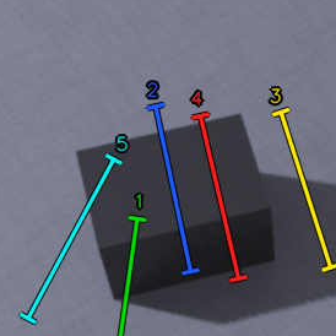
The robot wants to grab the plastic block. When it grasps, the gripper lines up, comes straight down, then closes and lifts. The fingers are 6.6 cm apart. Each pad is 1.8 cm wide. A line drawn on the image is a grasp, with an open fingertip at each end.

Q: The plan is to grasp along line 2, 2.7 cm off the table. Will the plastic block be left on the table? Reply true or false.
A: false
